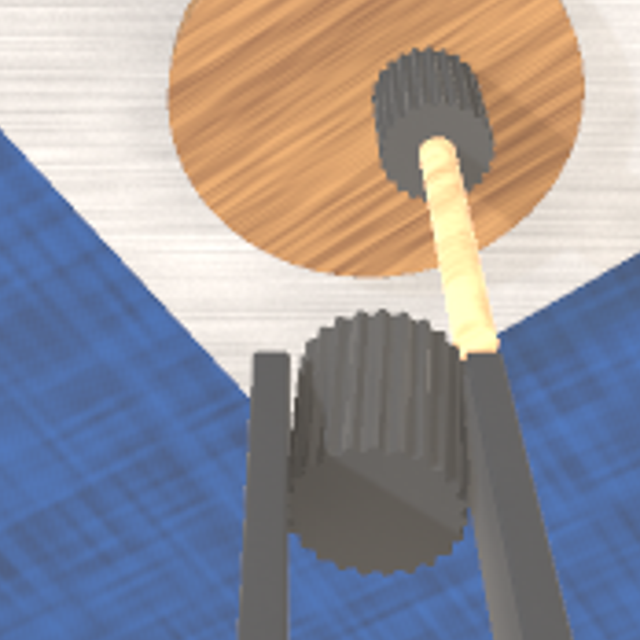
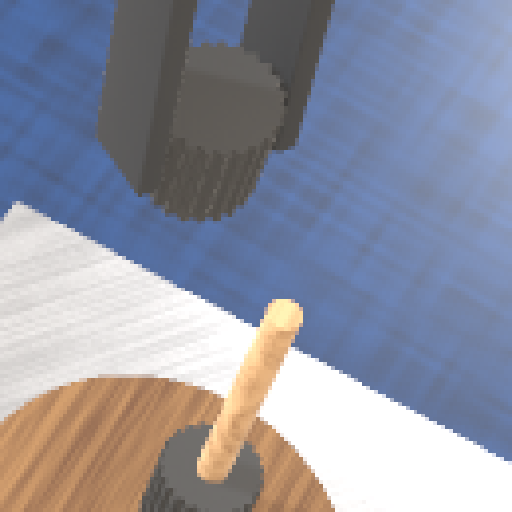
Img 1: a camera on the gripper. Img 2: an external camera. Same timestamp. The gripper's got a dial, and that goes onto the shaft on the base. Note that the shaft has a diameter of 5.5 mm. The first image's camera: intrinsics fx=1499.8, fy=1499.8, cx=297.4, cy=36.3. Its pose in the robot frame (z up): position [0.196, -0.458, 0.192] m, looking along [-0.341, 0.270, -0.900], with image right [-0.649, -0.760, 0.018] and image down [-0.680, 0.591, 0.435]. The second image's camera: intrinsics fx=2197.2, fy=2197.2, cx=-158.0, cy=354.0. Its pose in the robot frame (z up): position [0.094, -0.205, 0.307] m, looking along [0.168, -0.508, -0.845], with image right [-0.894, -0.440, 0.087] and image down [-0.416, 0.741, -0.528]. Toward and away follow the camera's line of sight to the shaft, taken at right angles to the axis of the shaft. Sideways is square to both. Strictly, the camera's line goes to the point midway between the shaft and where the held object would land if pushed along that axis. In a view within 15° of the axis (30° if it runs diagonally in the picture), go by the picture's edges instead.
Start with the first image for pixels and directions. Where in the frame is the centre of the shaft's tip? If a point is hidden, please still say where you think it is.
[476, 344]

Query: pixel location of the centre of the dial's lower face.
[382, 372]

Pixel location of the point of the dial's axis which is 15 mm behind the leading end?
[376, 483]

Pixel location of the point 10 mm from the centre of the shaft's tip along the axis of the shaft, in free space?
[486, 397]

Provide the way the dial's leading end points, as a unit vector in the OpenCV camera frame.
[0.09, -0.52, 0.85]

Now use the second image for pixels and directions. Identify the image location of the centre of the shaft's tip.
[285, 314]

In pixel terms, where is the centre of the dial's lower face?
[194, 167]

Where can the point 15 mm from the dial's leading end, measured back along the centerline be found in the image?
[214, 112]

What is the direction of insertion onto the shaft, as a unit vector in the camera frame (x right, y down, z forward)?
[-0.09, 0.53, 0.84]

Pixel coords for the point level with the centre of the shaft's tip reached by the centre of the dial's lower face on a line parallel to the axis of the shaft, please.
[159, 263]

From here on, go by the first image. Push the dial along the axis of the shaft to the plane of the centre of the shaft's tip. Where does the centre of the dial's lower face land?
[369, 246]

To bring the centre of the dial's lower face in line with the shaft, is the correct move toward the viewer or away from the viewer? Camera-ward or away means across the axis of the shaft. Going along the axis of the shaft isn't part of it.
Away

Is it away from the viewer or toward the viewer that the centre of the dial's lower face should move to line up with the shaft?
Away

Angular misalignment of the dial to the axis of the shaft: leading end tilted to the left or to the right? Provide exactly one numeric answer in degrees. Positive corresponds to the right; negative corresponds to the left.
7

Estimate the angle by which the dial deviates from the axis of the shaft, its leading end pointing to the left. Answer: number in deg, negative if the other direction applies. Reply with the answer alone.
-7
